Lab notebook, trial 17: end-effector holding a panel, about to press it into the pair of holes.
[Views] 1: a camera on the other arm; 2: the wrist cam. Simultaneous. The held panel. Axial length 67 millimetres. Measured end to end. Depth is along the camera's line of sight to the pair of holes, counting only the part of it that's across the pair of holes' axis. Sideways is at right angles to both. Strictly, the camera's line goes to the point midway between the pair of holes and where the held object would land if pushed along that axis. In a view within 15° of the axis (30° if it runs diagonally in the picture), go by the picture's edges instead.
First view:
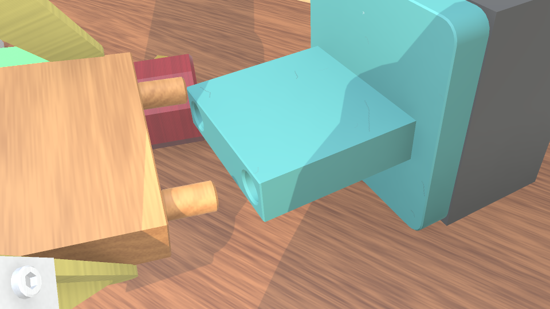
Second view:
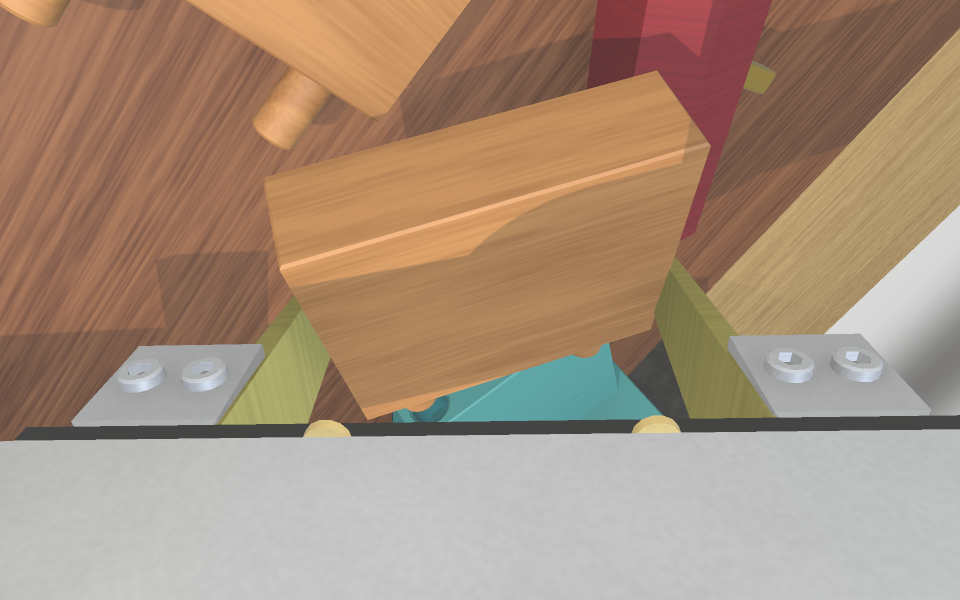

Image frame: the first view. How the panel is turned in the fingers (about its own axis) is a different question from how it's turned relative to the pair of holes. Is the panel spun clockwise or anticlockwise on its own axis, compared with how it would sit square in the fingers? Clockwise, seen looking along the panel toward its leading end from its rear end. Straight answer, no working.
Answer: anticlockwise
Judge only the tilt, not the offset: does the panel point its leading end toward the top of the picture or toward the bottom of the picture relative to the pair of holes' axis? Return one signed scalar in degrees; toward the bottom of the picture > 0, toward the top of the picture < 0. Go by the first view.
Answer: +10
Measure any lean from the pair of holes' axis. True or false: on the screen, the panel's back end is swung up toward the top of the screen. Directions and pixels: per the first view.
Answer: True
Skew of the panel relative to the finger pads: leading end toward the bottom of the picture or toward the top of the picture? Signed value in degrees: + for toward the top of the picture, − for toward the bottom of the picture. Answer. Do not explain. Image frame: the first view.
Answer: +1
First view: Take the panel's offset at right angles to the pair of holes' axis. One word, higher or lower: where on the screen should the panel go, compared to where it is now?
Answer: lower
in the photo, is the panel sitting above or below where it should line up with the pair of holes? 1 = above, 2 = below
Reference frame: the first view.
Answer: 1
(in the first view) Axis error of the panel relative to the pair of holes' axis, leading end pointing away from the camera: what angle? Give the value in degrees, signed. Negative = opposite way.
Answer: -4
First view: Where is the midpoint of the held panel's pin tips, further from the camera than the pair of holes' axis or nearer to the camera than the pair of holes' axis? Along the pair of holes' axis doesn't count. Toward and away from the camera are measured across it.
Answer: nearer
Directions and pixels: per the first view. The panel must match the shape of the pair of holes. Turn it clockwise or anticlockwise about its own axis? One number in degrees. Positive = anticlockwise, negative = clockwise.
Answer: +16
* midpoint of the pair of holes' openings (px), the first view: [221, 148]
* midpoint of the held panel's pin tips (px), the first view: [199, 138]
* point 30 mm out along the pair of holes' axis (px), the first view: [123, 184]
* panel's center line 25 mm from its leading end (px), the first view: [108, 154]
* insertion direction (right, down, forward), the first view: [0.88, -0.34, 0.34]
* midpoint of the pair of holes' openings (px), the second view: [495, 355]
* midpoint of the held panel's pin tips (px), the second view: [502, 368]
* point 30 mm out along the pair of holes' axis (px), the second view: [461, 291]
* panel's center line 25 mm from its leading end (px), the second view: [497, 312]
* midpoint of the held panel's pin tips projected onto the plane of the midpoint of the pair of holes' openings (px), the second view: [508, 379]
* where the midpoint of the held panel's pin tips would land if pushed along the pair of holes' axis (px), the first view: [219, 131]
